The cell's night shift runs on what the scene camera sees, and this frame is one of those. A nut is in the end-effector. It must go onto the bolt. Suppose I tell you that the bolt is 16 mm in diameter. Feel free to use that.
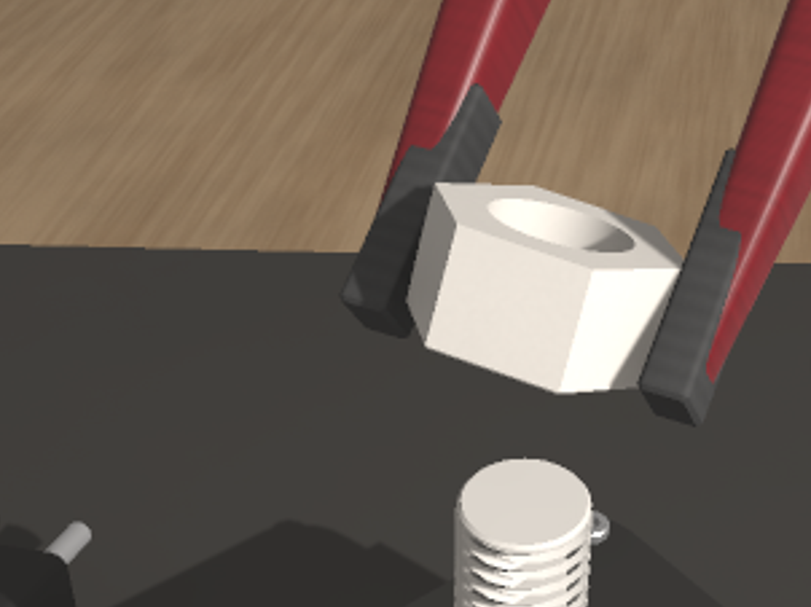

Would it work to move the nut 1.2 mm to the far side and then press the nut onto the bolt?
Not yet. Swing the nut's back end 13° left and 19° to the near side, pivoting on its leading end. Then make that move, and push it straight on.

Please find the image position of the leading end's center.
(529, 343)

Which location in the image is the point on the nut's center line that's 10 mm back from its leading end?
(552, 256)

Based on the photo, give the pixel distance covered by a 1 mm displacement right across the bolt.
8.8

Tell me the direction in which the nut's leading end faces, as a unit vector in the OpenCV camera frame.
[-0.27, 0.95, 0.17]

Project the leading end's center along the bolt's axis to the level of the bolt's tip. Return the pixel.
(522, 507)

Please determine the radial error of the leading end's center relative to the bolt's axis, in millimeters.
1.2 mm
